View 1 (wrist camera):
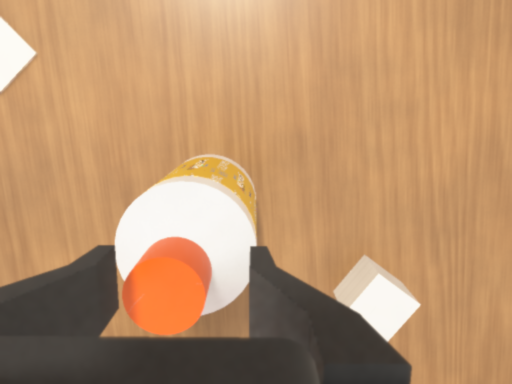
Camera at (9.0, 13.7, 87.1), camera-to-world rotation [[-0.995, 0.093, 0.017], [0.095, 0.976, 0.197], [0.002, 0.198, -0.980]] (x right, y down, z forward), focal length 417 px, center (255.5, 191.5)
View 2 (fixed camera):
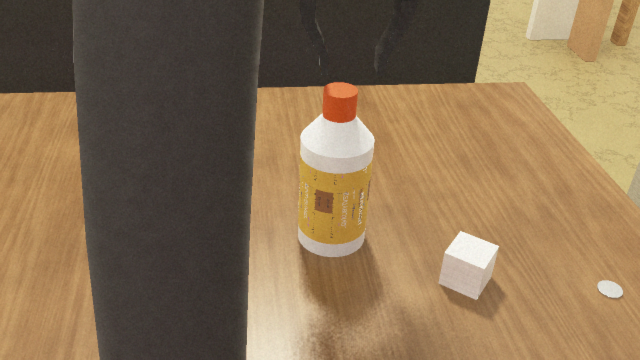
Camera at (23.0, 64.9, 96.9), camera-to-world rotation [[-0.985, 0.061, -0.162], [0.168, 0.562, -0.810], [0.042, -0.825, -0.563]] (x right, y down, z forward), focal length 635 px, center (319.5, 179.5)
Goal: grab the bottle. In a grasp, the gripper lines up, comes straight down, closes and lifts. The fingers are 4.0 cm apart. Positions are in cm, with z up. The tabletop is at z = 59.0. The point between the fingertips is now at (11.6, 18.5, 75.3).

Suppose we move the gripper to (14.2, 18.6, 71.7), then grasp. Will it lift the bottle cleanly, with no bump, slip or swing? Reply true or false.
false

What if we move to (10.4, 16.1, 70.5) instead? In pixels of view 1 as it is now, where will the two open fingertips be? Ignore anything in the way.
(177, 171) and (276, 171)

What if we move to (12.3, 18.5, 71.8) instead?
(129, 242) and (233, 243)

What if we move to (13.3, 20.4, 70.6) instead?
(121, 278) and (216, 279)

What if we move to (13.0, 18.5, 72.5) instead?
(105, 250) and (214, 251)

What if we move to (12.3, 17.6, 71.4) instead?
(128, 218) and (230, 219)

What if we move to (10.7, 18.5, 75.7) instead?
(145, 279) and (282, 280)

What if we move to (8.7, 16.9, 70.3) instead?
(221, 187) and (318, 188)
